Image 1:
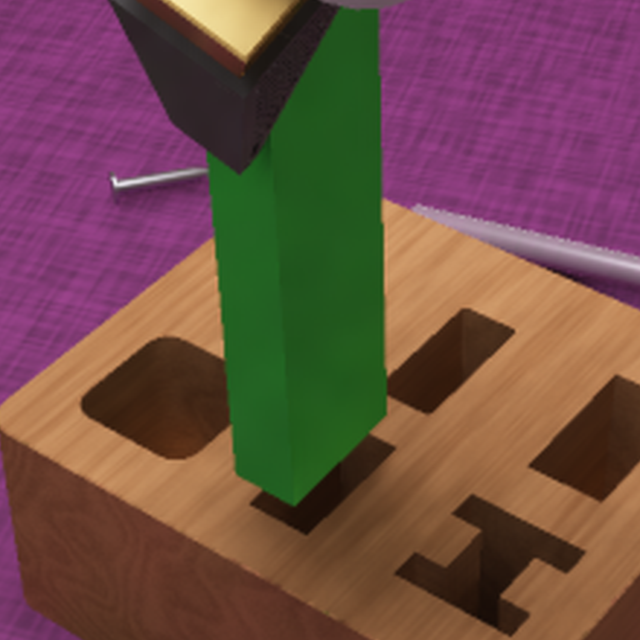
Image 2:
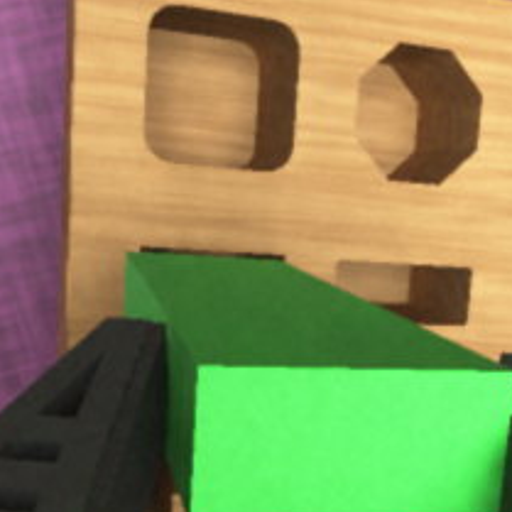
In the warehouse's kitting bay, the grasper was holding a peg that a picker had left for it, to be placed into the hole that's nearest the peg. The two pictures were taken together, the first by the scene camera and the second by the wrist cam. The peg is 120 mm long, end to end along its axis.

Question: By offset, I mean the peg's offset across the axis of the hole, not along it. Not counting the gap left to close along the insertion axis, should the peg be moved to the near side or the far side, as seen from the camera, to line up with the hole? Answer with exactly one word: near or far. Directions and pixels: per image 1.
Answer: far

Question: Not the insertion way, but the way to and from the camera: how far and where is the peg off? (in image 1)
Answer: 3.3 mm too close to the camera

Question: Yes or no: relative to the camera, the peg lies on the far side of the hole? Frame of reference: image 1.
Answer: No

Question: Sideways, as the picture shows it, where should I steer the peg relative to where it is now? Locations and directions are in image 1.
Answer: Further right

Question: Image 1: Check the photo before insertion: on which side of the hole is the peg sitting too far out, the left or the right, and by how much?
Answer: The left, 2.5 mm
